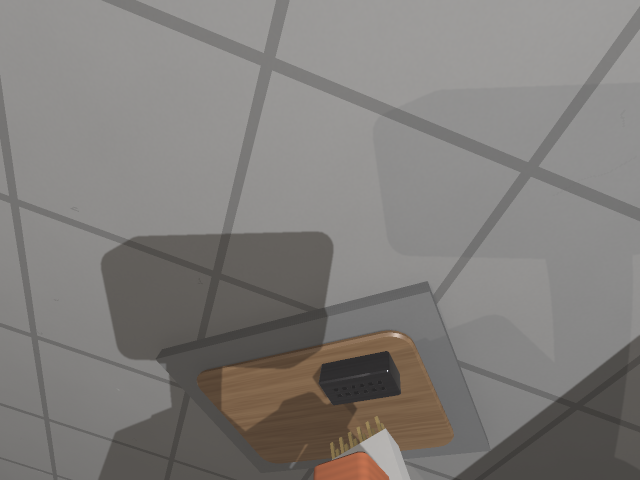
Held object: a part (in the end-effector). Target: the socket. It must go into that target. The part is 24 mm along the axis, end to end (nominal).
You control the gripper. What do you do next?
Tilt the part's back end 13° to the left and 16° further from the camera, pivoting on its tip. Roll it 8° clockwise, as seen from its back end. Then slide it straight in.
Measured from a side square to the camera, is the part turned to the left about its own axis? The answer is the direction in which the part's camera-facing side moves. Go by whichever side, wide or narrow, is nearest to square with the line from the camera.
Yes
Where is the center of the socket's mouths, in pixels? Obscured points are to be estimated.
[359, 389]
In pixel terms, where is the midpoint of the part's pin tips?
[356, 434]
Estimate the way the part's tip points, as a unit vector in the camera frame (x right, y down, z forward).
[-0.09, -0.26, 0.96]
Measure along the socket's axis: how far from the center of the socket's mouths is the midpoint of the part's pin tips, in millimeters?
12 mm
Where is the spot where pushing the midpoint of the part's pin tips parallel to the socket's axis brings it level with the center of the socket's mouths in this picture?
[359, 389]
